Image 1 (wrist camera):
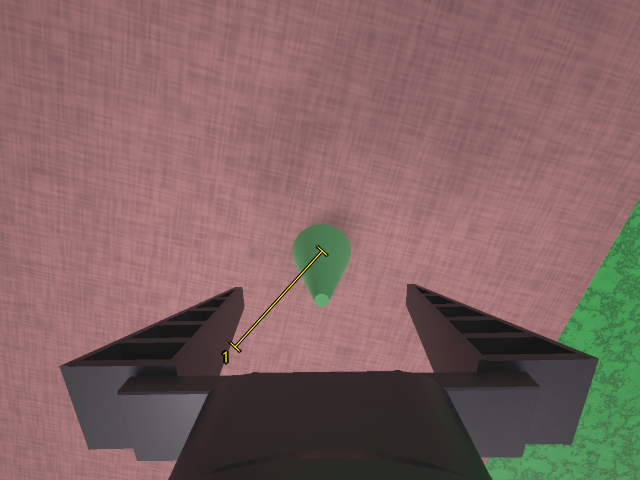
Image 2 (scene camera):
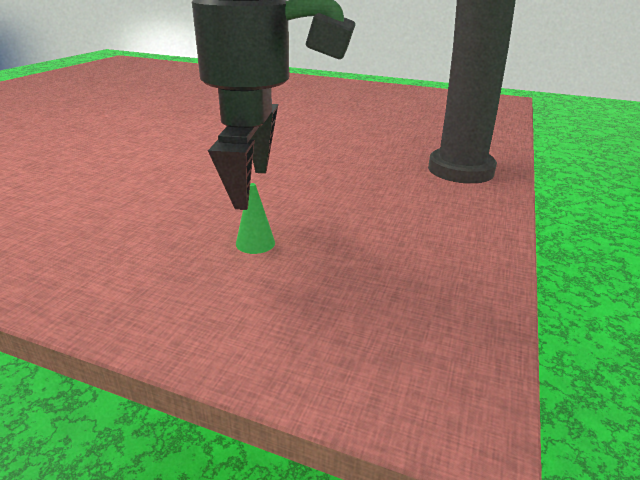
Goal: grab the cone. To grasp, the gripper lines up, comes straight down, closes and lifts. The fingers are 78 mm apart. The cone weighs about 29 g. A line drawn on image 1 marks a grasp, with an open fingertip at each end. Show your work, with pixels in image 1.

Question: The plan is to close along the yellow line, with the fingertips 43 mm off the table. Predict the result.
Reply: Open fingertips: (235, 346) and (322, 251)
Way in: clear.
The fingers overlap it by 15 mm from their tips.
They only catch its edge, so the first finger pushes it aside.
Answer: A finger catches its edge, and pushes it aside.
